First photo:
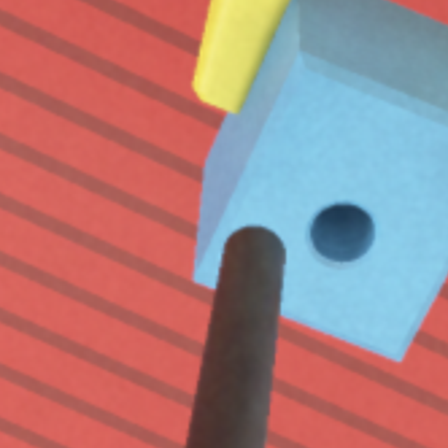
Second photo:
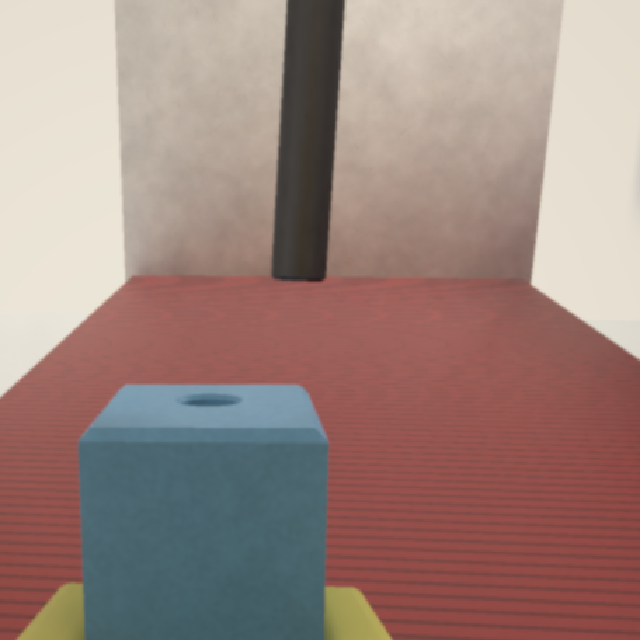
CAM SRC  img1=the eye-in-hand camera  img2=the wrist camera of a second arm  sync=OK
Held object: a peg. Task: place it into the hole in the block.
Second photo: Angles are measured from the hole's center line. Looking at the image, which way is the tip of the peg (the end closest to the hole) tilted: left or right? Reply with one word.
left

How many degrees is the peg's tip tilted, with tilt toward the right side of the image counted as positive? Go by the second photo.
-3°

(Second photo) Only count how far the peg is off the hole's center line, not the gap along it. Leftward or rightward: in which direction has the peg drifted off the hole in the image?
Rightward

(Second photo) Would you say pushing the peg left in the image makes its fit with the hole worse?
No

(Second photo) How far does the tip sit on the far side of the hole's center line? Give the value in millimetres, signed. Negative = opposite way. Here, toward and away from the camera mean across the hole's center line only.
-0.1

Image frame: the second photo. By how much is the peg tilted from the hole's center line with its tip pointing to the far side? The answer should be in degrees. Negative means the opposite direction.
-1
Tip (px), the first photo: [254, 252]
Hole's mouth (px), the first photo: [343, 235]
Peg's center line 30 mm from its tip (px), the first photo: [228, 430]
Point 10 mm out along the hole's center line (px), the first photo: [347, 281]
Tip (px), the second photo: [298, 280]
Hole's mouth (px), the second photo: [208, 399]
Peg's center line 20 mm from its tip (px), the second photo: [311, 66]
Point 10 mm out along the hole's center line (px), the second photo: [208, 301]
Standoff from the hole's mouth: 12.1 mm
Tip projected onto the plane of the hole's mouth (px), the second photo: [296, 400]
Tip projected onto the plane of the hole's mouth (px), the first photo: [256, 198]

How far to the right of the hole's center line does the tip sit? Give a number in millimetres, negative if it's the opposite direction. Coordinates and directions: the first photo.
-7.9

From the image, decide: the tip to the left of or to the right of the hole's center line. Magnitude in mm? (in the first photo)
Left, 7.9 mm
